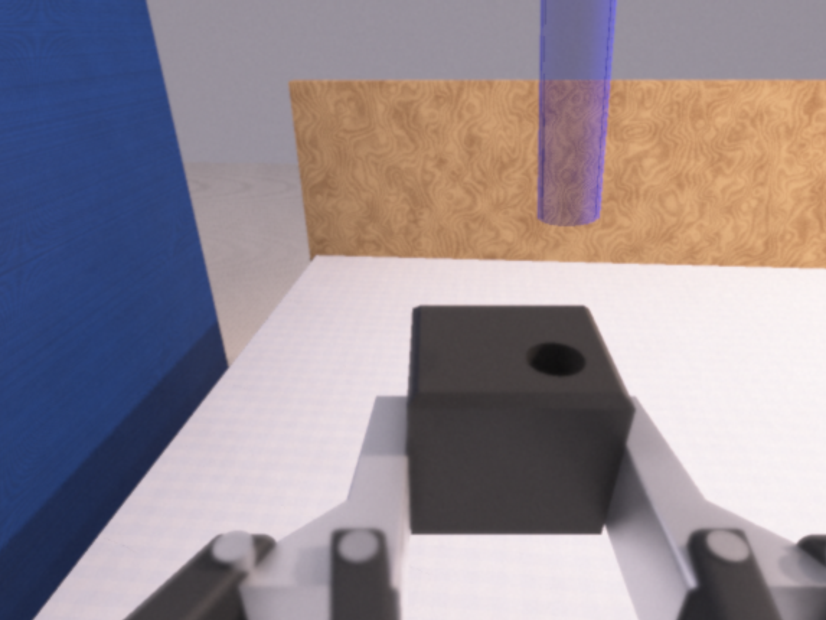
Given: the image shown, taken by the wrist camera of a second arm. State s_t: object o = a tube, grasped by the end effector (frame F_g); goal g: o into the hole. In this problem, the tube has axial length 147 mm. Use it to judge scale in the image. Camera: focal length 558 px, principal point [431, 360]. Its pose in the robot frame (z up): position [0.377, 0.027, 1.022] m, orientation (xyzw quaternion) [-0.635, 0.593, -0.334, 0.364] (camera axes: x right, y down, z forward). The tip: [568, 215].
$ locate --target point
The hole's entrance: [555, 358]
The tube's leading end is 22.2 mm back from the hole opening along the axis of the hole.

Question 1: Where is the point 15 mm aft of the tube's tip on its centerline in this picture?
[573, 104]
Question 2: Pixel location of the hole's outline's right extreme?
[585, 363]
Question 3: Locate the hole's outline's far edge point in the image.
[557, 343]
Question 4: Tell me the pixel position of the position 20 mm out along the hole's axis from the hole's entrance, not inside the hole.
[573, 242]
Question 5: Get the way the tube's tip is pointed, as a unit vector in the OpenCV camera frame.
[0.09, 0.83, 0.55]
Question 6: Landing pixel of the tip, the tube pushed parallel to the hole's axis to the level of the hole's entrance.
[549, 342]
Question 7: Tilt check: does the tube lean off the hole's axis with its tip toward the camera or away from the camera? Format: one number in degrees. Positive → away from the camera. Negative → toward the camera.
0
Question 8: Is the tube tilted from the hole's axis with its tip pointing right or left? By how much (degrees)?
5° right
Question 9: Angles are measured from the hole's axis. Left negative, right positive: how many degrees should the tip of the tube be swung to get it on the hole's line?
-5°
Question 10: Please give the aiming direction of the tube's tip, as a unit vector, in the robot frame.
[0.05, -0.08, -1.00]
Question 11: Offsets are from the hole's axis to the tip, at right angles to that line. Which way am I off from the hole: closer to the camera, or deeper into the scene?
Deeper into the scene.
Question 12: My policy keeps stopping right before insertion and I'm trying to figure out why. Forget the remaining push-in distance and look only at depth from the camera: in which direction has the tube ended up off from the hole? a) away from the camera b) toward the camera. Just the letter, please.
a
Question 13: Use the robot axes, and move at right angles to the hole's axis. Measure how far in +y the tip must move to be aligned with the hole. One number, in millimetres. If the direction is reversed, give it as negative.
-0.4
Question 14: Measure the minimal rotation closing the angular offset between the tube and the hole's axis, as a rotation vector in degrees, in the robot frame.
[5, -1, 0]
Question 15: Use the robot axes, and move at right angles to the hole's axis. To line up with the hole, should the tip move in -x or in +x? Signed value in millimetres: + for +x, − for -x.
-4.8
